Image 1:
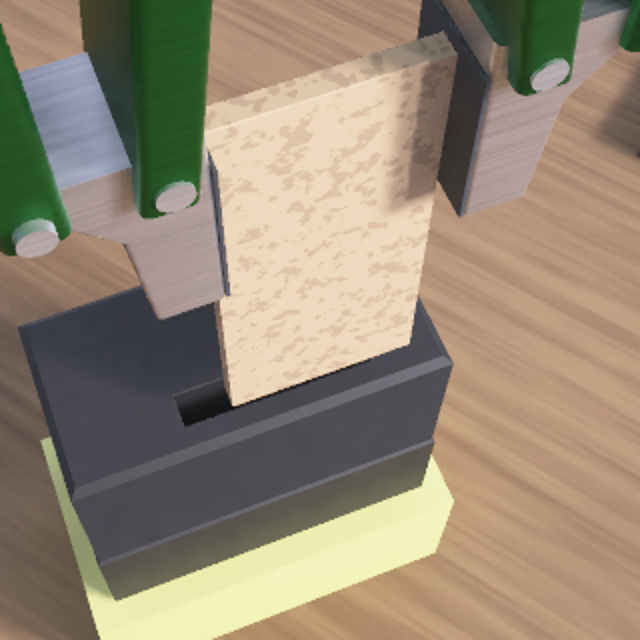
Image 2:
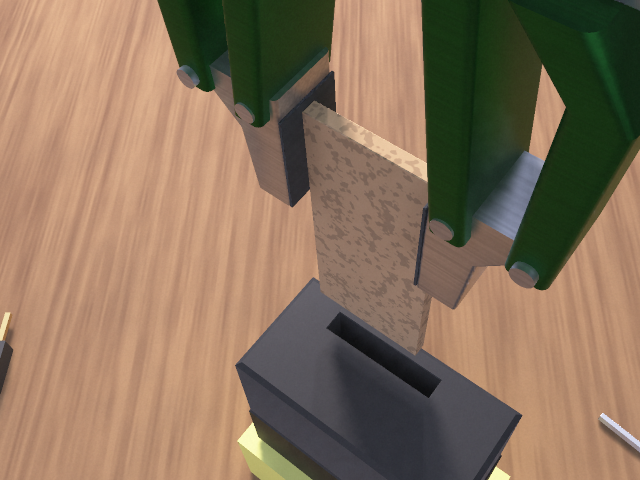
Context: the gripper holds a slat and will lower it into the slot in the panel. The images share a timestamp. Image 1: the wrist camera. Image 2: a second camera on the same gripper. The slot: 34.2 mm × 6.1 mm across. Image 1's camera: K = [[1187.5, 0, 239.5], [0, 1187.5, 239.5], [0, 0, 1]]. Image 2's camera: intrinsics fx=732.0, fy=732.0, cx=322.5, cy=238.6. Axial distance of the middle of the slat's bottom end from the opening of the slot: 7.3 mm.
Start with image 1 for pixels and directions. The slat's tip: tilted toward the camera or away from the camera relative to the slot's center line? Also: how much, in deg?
toward, 1°
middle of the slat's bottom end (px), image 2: x=370, y=318
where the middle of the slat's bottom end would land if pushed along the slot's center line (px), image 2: x=370, y=329
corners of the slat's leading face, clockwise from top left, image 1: x=225, y=387, x=400, y=326, x=409, y=344, x=232, y=407

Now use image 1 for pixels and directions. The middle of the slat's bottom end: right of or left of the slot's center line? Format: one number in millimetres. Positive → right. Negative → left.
7.9

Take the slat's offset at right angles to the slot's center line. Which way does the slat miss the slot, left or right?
right
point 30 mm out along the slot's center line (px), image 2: x=386, y=302
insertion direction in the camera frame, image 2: [0.04, 0.54, 0.84]

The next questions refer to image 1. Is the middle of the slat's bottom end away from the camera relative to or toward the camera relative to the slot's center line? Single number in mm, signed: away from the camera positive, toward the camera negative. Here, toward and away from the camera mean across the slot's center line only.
-0.9

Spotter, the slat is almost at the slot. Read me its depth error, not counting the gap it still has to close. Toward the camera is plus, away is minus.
+0.9 mm
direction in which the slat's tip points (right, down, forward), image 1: [0.05, 0.53, 0.85]
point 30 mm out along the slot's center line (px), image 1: x=269, y=297
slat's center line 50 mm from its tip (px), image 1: x=321, y=202
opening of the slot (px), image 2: x=382, y=353

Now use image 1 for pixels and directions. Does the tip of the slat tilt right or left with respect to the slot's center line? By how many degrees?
right, 1°
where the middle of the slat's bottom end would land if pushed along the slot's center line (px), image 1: x=316, y=383
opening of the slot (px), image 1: x=271, y=378
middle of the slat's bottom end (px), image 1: x=317, y=366
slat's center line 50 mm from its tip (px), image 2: x=373, y=217

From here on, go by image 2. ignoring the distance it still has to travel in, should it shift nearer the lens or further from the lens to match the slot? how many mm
nearer the lens, 7.0 mm
